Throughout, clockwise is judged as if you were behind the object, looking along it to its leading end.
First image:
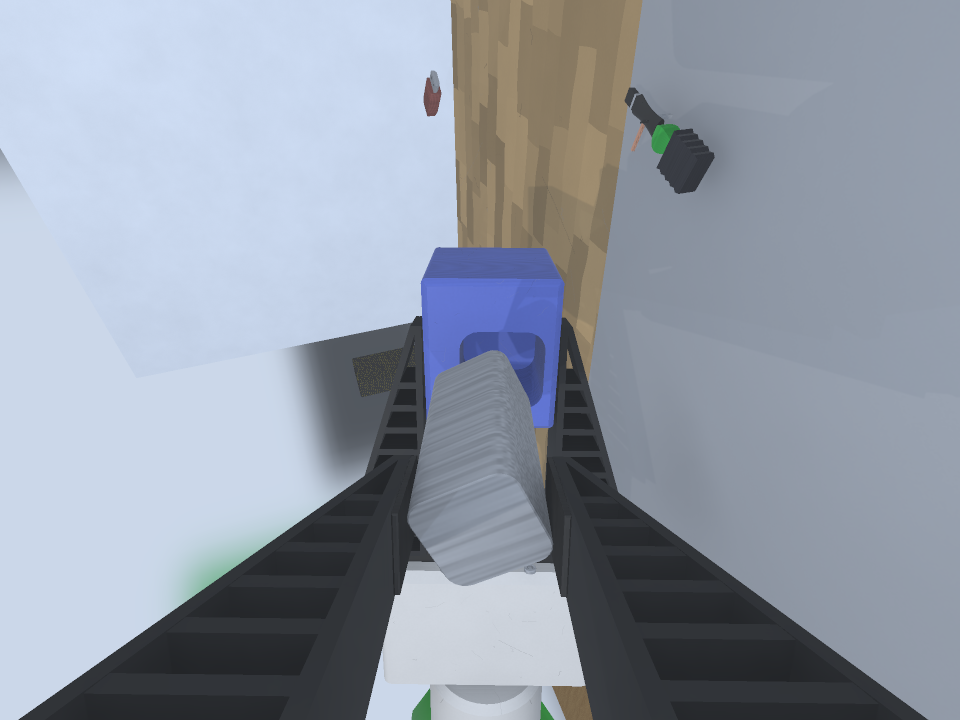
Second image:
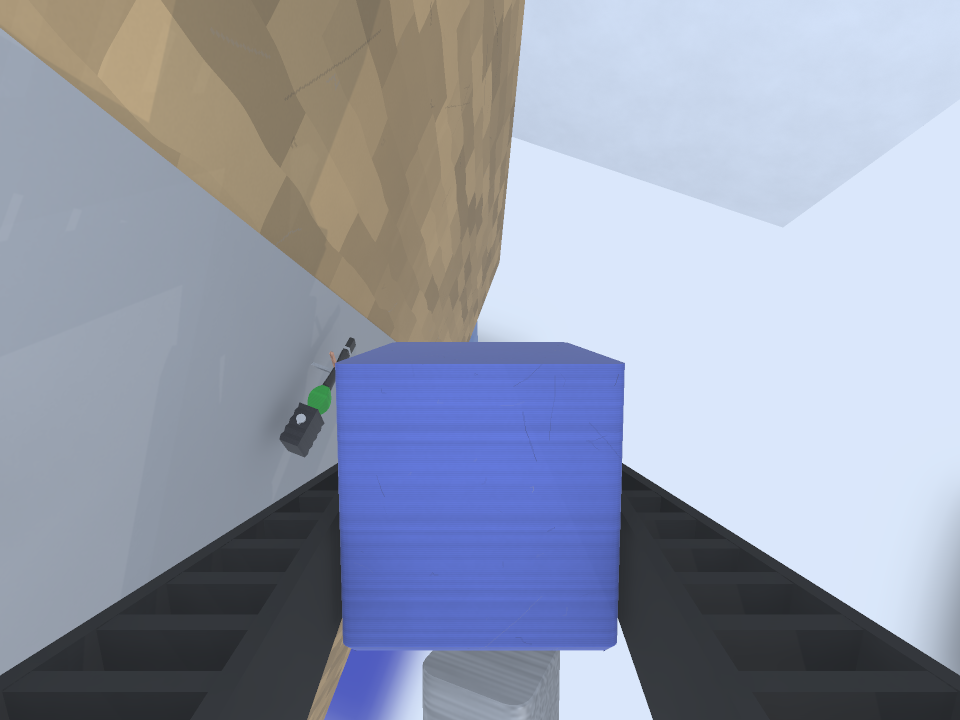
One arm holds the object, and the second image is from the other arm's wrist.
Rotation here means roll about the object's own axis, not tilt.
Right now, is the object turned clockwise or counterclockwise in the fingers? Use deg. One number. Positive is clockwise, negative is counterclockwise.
-27
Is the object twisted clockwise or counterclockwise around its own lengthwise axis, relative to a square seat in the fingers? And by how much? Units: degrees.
counterclockwise, 27°
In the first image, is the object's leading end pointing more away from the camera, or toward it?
away
